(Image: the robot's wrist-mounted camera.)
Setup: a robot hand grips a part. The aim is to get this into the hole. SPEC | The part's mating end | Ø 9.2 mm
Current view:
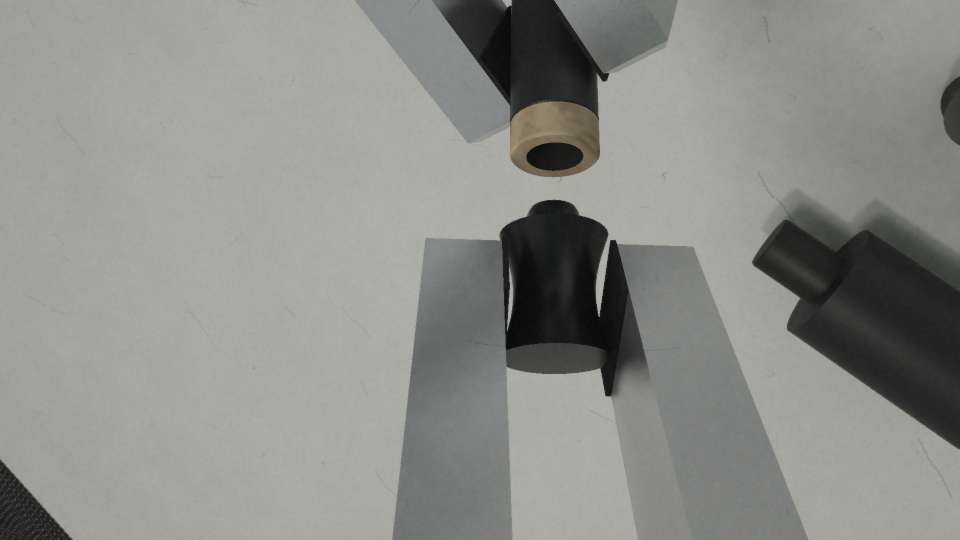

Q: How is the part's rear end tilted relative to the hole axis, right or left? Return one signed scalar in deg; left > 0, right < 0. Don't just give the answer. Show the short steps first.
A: Leading end at (553, 209)
20 mm back along its center line: (554, 318)
If it were straight, that would be at (554, 318)
The difference has a component of 0.2 px right
At about 6.02 px/mm, that's 0.2 / 6.02 = 0.0 mm
Its rear end leans asin(0.0 / 20) = 0° that way
So: 0
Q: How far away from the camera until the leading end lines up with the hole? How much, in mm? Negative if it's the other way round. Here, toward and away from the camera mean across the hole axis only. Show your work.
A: Leading end at (553, 209), hole at (554, 157)
Gap along the axis ≈ 6.9 mm
Pushed straight in, it lands at (552, 175)
Its miss has a component of 18.1 px away from the camera
Scale that way ≈ 2.78 px/mm
Offset = 18.1 / 2.78 = 6.5 mm
So: -6.5
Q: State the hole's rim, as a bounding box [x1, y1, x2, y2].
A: [526, 142, 583, 170]
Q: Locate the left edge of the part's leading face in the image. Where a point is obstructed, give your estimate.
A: (530, 210)
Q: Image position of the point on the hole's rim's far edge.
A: (554, 170)
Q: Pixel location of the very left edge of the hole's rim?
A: (526, 157)
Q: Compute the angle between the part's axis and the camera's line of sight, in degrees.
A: 64
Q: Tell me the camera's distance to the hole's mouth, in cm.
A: 14.5 cm
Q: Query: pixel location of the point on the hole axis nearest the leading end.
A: (555, 192)
